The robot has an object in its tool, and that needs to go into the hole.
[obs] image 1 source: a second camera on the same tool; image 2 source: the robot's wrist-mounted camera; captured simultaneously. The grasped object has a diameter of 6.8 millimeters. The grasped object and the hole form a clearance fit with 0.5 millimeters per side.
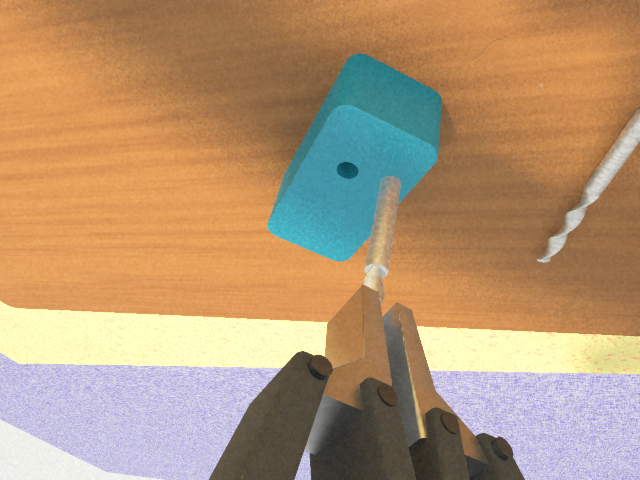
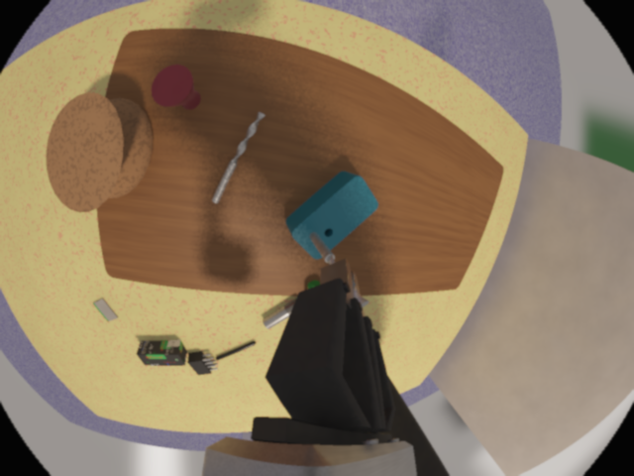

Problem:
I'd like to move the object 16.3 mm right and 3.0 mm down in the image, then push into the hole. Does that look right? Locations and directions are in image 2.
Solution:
Yes. It's already straight, so go ahead.
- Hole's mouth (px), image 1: [347, 170]
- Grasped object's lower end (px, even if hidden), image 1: [390, 182]
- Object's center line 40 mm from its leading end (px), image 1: [374, 279]
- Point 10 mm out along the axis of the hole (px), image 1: [342, 190]
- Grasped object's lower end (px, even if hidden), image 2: [313, 235]
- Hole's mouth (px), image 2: [328, 232]
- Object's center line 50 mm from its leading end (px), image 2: [337, 268]
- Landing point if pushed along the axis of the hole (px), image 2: [310, 231]
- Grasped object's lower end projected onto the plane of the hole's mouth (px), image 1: [393, 165]
